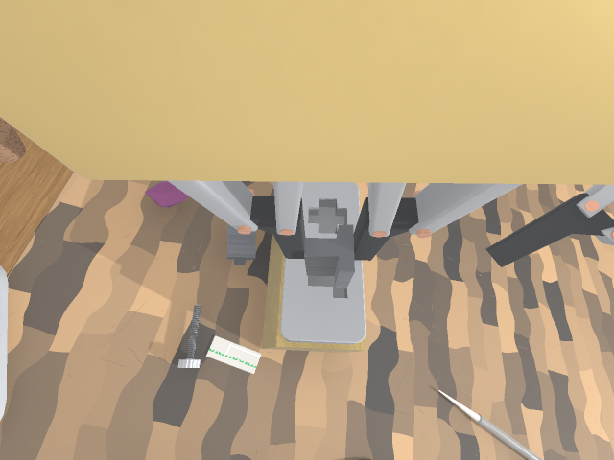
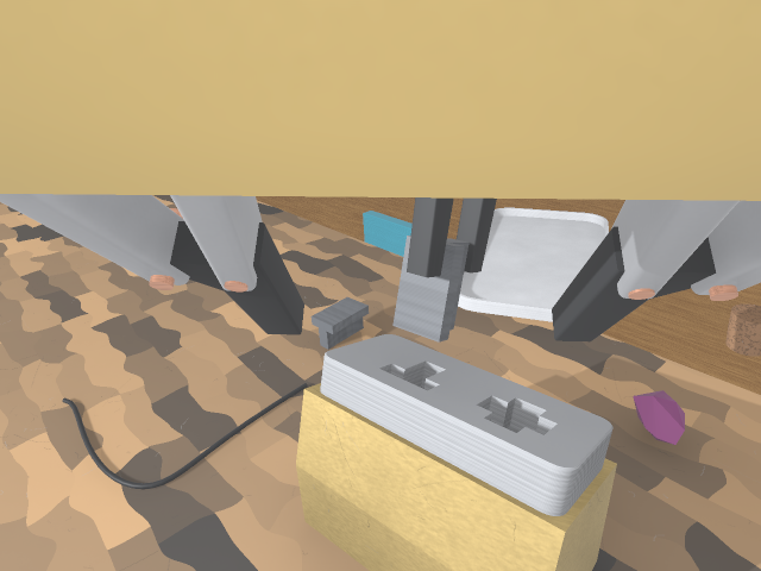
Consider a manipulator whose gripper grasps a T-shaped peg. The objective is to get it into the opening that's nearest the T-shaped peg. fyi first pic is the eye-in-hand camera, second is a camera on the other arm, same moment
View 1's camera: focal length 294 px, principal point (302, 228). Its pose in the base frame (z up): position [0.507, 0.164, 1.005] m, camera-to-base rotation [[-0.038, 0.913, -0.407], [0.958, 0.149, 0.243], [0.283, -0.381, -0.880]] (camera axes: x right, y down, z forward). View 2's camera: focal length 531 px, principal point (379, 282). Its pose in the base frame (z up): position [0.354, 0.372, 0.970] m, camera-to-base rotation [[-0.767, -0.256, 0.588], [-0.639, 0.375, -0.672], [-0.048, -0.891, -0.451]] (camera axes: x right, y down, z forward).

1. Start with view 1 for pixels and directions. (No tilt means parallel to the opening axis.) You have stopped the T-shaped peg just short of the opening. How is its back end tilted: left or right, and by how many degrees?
Left, 2°
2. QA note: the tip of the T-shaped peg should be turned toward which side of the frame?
Left
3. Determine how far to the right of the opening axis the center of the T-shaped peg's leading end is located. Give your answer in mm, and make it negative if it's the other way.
-2
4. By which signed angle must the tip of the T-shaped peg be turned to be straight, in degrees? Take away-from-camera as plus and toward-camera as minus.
-2°
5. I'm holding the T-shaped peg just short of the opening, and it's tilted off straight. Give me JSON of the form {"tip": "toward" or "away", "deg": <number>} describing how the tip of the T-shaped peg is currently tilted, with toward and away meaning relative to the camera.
{"tip": "away", "deg": 2}
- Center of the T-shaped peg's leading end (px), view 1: (326, 268)
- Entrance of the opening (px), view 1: (327, 277)
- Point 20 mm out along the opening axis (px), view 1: (330, 268)
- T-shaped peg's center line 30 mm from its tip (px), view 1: (328, 251)
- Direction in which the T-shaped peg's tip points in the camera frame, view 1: [0.04, 0.39, 0.92]
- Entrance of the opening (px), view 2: (419, 371)
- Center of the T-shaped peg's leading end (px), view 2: (430, 329)
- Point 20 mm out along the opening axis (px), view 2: (427, 326)
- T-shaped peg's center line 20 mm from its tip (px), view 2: (438, 282)
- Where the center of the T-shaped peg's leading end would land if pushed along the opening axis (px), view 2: (423, 371)
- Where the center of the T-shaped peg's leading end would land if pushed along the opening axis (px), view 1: (324, 276)
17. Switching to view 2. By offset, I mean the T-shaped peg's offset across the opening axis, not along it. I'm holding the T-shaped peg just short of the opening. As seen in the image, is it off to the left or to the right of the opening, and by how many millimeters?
To the right, 2 mm
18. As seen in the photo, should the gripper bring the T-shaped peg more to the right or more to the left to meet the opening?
It should bring it more to the left.
